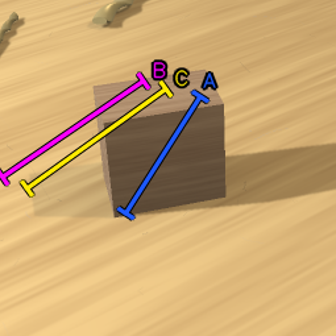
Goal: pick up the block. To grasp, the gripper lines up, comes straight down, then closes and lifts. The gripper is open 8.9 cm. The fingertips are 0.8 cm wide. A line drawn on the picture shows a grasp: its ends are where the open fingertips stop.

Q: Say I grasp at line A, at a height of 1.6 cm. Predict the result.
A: It's held firmly, and lifts cleanly.
